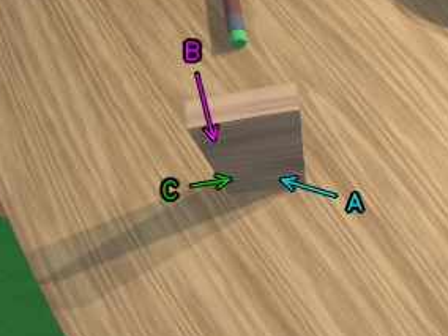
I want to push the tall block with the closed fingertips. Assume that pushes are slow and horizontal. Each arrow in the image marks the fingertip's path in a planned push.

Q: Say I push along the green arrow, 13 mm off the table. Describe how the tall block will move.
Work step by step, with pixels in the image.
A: The push goes from (191, 185) to (229, 179).
In the image, it goes mostly right.
The center of mass is at (255, 149). Projected to the push's height, it's at (264, 173).
The push's line passes through the center of mass.
Pushing right, through the center of mass, slides it with almost no turn.
Answer: It slides along with almost no turn.
